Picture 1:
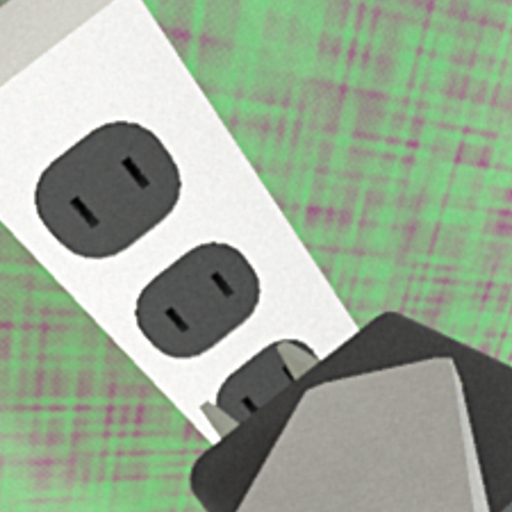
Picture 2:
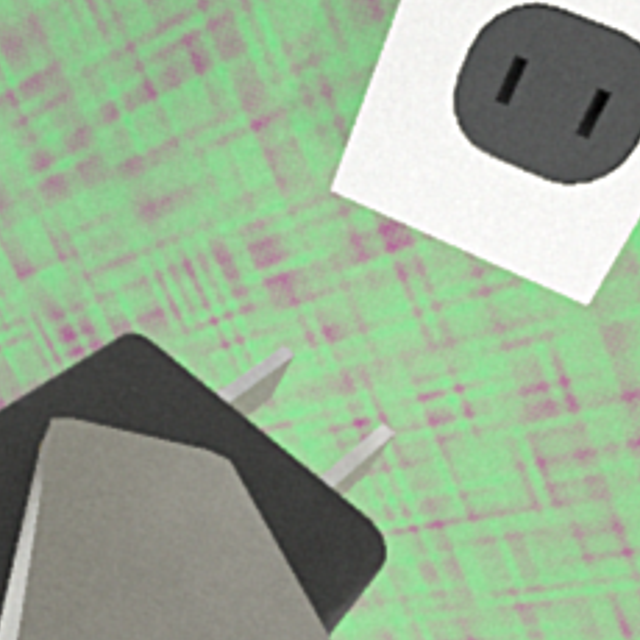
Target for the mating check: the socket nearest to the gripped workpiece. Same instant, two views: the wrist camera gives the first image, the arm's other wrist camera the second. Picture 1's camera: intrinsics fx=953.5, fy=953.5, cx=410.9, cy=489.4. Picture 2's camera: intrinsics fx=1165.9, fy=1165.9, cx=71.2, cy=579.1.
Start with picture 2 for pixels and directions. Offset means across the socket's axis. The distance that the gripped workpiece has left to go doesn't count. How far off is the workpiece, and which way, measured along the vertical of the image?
5.8 mm toward the bottom
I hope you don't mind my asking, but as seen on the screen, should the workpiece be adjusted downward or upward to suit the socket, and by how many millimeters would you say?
Upward, 5.8 mm
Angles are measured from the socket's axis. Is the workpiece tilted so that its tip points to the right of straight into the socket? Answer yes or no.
yes
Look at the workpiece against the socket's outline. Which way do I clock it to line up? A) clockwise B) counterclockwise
B
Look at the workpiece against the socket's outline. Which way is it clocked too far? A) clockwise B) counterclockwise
A
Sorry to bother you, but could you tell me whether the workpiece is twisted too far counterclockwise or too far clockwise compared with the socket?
Clockwise
